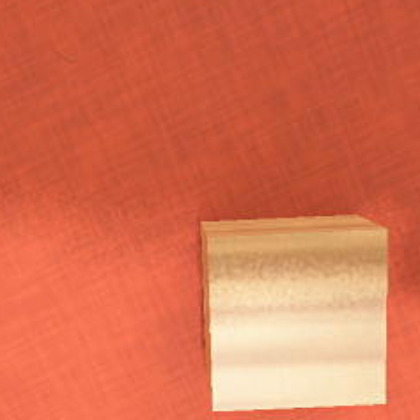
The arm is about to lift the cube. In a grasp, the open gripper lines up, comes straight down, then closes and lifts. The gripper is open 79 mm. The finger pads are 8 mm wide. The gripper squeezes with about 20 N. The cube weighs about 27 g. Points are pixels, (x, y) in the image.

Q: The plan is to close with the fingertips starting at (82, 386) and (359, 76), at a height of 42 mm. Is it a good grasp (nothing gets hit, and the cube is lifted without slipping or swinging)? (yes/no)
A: no
